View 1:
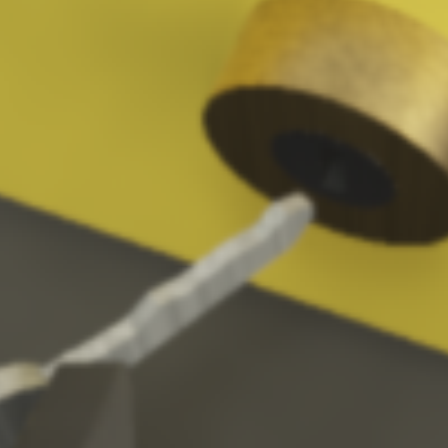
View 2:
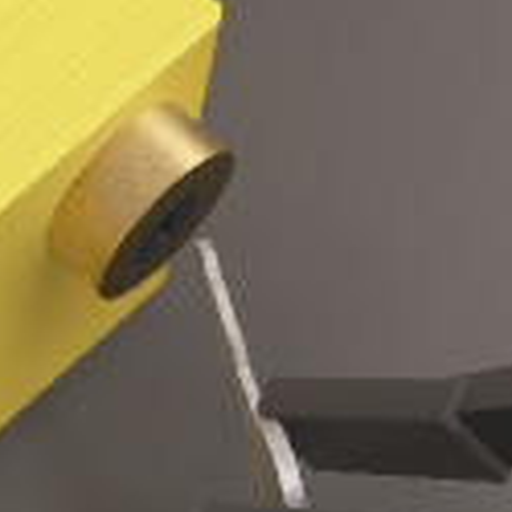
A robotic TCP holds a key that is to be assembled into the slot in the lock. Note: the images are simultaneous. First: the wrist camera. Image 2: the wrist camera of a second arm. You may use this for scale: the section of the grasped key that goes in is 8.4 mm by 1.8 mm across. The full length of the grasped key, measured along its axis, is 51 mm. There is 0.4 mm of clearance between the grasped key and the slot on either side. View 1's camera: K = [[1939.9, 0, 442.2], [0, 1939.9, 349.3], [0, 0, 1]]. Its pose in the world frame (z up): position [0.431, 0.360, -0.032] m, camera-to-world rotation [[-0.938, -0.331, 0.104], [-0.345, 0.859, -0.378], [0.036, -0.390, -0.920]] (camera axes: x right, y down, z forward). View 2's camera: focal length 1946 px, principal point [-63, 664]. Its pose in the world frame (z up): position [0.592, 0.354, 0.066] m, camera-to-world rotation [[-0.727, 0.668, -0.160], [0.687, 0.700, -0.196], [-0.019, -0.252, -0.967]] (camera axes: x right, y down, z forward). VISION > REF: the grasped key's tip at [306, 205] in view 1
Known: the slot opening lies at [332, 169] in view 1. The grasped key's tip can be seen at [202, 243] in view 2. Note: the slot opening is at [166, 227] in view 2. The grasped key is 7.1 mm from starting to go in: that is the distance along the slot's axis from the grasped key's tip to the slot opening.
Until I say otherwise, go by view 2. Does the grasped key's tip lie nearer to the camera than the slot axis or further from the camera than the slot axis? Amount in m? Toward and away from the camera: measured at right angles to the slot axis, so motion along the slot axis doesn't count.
0.0043 m nearer
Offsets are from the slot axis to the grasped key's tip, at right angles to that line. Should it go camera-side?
No.
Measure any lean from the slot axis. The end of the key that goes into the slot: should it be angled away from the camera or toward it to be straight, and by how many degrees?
Toward the camera, 12.0°
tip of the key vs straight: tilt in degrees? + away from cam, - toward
+12.0°
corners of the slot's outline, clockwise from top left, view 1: [320, 144], [343, 152], [344, 193], [322, 185]
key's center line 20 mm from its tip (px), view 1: [150, 319]
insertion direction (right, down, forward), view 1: [0.34, -0.86, 0.38]
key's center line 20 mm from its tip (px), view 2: [238, 358]
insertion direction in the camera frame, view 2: [-0.69, -0.70, 0.20]
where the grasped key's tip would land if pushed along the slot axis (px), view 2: [169, 213]
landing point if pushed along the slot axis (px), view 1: [331, 148]
